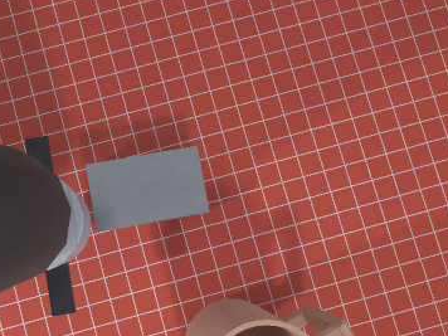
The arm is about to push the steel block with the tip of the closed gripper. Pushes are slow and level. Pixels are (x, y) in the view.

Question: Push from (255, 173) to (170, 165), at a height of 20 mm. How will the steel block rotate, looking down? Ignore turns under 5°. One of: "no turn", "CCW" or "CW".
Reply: CCW
